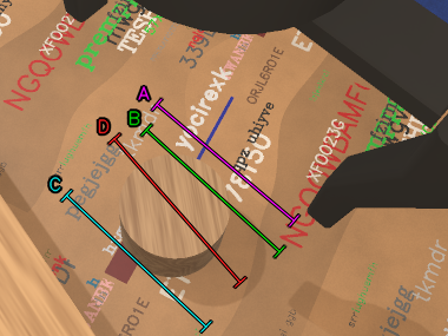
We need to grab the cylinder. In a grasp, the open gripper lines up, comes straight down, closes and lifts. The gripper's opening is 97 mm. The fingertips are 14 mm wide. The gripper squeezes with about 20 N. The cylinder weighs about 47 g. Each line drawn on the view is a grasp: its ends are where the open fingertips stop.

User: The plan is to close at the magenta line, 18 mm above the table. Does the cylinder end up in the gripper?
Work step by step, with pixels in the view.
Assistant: Open fingertips: (156, 104) and (294, 220)
Way in: clear.
Between the pads: nothing. They close 7 mm to the side of it.
Answer: No.
